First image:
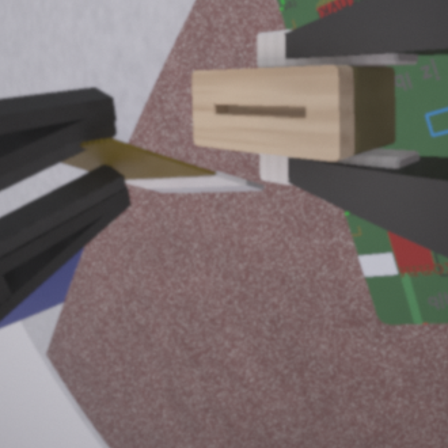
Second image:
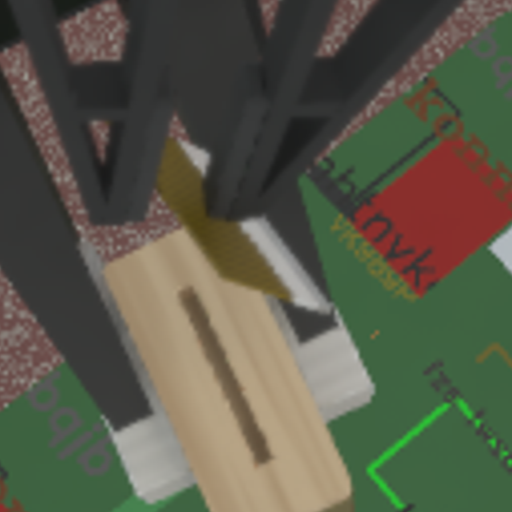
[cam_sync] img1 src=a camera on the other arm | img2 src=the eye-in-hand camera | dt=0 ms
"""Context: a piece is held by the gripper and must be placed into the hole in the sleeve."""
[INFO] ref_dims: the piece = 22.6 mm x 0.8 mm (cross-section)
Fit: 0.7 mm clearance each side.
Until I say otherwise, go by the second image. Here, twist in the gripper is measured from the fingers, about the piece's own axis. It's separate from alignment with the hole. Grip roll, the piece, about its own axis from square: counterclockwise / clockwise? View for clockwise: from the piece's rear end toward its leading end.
Counterclockwise
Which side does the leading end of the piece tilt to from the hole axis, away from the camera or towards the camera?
Away
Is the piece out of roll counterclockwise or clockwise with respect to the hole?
Counterclockwise
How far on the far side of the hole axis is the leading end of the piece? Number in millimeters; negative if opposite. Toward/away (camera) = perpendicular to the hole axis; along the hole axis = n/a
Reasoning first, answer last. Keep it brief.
The second image: leading end at (271, 233), hole at (224, 373)
The first image: leading end at (208, 189), hole at (255, 110)
Let g be the gap along the axis, d the offset away from the second image's camera, and s the offset to the right in the second image
s ≈ 10.4 mm
In the second image it looks 11.6 mm out along the axis: 0.27 g + 0.96 d - 0.11 s = 11.6
In the first image it looks 8.7 mm out along the axis: 0.68 g - 0.72 d + 0.16 s = 8.7
Solving: g = 18.8 mm, d = 8.0 mm
Answer: 8.0
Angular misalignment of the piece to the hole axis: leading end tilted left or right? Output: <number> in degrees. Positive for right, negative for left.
21
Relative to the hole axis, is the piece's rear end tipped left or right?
Left
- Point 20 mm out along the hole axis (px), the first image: (174, 118)
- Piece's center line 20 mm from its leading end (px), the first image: (104, 159)
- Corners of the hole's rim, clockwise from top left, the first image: (214, 104), (304, 106), (305, 118), (214, 114)
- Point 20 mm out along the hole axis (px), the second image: (203, 328)
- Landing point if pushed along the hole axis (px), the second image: (284, 285)
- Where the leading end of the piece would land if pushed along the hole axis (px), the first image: (283, 171)
